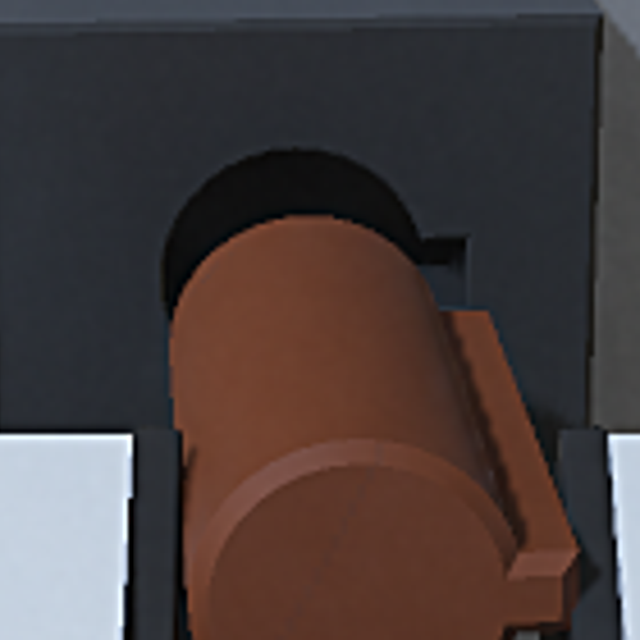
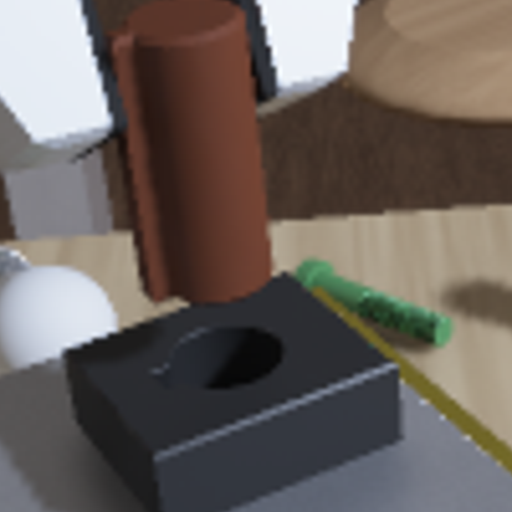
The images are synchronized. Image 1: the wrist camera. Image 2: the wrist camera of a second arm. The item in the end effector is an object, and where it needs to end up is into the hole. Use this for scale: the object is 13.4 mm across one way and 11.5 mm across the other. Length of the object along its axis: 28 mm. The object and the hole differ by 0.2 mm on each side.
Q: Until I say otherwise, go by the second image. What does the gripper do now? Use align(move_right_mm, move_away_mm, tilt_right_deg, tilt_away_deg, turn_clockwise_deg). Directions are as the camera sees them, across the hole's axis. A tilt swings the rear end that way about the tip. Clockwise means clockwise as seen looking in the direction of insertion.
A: align(-0.1, 0.0, 0, 0, 0)
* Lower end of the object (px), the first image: (305, 343)
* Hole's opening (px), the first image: (295, 279)
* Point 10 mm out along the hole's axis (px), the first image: (309, 350)
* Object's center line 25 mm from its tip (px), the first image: (351, 572)
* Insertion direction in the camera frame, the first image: [-0.07, -0.34, 0.94]
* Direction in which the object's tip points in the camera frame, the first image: [-0.07, -0.34, 0.94]
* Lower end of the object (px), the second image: (217, 278)
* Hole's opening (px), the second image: (226, 355)
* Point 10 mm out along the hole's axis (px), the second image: (214, 272)
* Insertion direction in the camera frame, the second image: [0.07, 0.83, 0.55]
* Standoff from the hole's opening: 9.2 mm
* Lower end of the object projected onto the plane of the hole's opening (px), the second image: (227, 355)
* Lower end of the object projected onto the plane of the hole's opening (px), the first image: (292, 277)

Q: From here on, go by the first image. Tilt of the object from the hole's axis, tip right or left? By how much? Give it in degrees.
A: 0 degrees

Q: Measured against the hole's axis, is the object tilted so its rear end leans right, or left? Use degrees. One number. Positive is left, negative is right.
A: 0
